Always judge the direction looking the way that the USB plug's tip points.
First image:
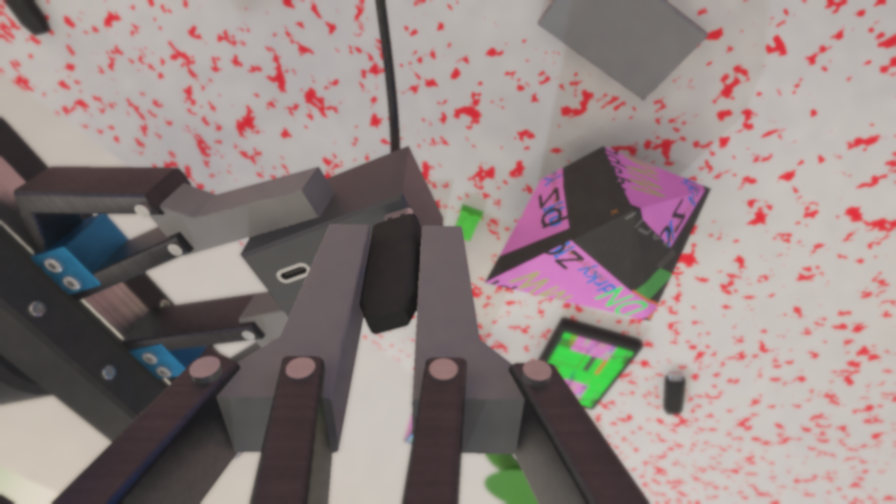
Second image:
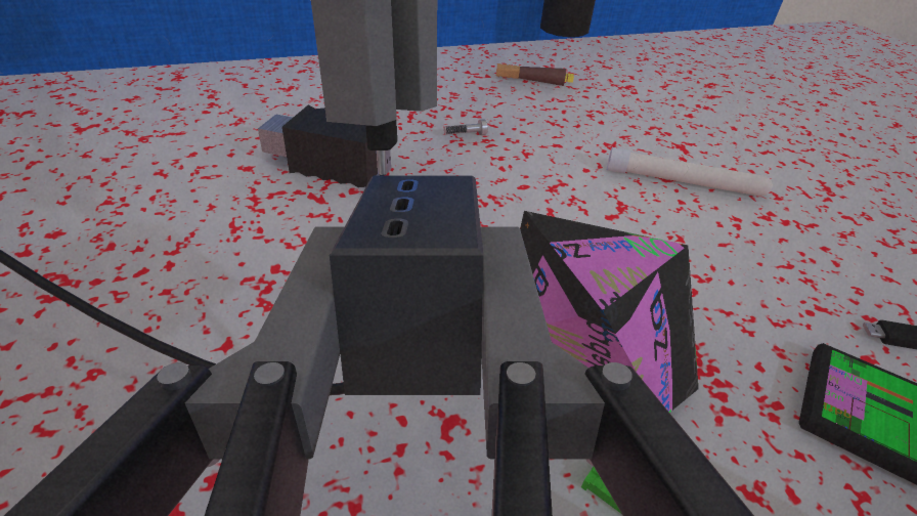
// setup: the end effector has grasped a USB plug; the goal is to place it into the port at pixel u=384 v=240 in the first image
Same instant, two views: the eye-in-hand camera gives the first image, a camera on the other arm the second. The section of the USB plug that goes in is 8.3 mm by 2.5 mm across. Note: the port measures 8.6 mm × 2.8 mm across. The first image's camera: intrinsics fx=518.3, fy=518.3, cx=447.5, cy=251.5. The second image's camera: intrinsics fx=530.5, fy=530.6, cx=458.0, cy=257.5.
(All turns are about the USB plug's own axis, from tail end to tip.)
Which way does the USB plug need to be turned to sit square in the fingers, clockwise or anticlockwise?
Clockwise
